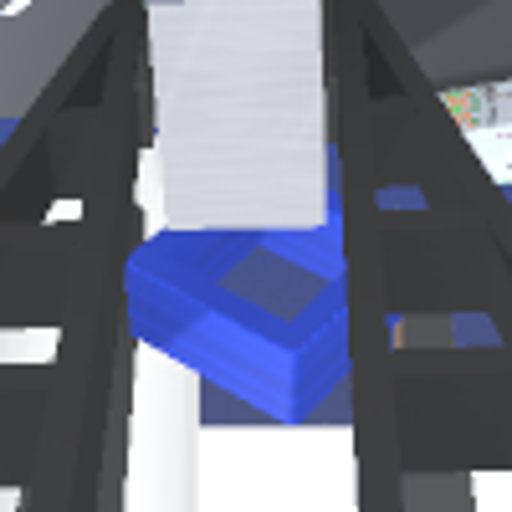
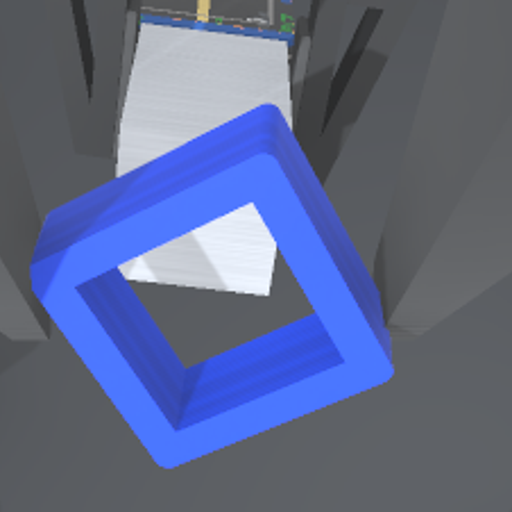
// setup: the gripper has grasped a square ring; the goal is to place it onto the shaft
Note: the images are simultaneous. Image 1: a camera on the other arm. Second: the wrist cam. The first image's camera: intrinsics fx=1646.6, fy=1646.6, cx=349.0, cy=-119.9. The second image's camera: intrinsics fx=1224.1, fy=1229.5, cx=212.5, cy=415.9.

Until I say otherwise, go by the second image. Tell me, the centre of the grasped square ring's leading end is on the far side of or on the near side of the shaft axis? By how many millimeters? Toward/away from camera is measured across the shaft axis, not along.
0.1 mm to the far side

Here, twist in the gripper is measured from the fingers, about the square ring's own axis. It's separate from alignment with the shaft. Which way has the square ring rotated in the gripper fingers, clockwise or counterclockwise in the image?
Counterclockwise

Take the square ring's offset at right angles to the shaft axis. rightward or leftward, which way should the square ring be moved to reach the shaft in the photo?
leftward

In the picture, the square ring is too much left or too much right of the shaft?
Too much right

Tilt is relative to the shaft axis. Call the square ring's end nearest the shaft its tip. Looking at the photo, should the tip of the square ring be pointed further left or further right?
It should be pointed further left.

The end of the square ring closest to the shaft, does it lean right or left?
It leans right.
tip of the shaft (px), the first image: (248, 177)
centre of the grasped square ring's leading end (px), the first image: (273, 245)
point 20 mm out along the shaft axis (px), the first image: (255, 303)
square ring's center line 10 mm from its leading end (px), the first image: (273, 307)
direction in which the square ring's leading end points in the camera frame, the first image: [0.03, -0.88, -0.48]
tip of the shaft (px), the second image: (197, 214)
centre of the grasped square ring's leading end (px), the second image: (219, 265)
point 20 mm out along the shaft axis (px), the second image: (190, 312)
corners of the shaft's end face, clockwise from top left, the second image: (120, 125), (293, 146), (268, 295), (108, 277)
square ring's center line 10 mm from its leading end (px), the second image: (212, 317)
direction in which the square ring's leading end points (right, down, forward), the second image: [0.07, -0.59, 0.80]
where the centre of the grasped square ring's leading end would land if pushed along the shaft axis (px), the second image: (221, 216)
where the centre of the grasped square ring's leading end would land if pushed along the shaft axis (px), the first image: (270, 177)
